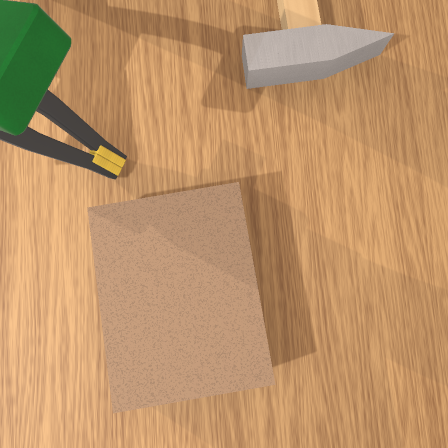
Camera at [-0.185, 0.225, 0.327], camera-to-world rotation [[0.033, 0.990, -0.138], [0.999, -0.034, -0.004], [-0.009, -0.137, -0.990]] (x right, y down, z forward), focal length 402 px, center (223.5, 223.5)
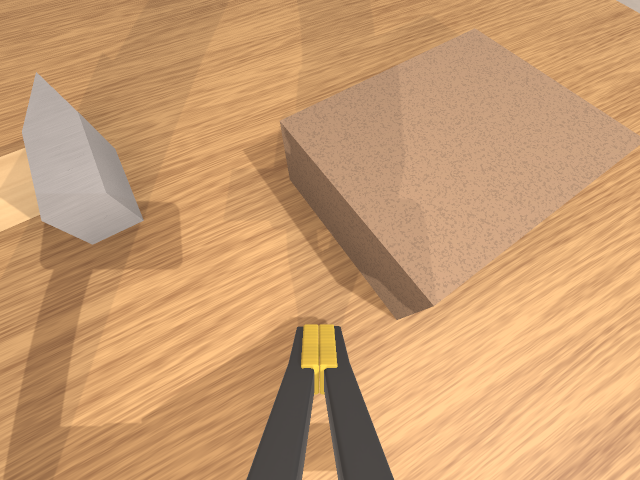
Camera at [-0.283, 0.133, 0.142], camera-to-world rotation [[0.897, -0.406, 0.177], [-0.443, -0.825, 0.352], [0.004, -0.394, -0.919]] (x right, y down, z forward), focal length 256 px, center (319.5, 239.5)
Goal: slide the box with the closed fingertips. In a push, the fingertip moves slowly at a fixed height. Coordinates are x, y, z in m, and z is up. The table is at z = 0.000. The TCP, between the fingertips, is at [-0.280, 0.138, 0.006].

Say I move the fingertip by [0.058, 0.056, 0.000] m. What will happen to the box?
It slides, and turns clockwise by about 10° (seen from above).
